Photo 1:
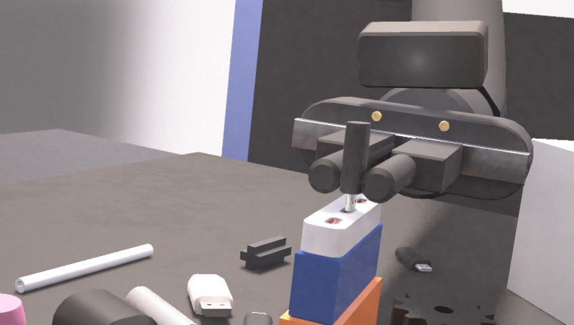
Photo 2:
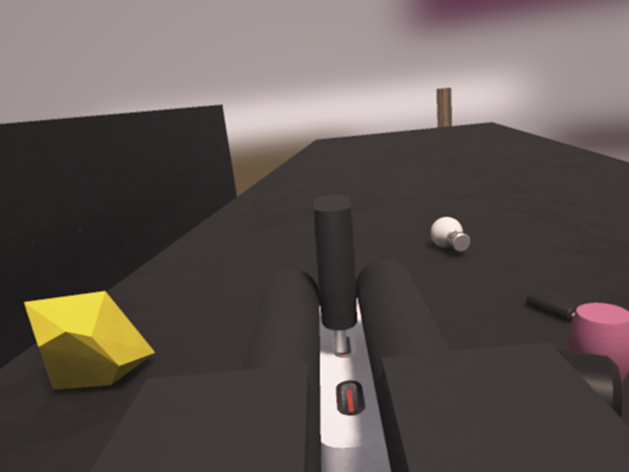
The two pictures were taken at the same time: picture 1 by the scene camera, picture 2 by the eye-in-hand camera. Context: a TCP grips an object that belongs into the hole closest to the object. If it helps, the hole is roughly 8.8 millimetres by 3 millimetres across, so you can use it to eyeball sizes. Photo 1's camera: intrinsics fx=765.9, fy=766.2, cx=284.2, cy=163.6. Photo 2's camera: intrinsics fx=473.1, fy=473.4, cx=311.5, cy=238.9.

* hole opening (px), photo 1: (348,210)
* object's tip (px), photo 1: (350,210)
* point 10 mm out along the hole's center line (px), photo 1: (351,184)
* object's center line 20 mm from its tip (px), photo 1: (355,158)
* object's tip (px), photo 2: (340,343)
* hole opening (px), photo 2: (344,345)
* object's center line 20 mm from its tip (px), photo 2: (335,263)
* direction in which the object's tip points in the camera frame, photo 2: [0.07, 0.94, 0.33]
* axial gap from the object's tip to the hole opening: 0 mm
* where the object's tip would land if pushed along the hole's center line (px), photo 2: (340,344)
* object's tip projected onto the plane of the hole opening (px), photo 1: (350,210)
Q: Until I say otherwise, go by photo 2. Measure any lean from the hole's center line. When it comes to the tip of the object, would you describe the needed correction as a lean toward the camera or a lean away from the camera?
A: Toward
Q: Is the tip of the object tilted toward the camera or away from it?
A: away
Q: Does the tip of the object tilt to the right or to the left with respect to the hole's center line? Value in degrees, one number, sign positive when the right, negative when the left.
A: -2
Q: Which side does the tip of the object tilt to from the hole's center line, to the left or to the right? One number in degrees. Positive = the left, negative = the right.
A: 2
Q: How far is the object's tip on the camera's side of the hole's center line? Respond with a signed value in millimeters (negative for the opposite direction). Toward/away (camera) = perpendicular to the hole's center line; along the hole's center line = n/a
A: 0
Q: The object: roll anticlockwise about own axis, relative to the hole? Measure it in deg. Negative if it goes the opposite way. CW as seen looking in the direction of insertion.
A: 0
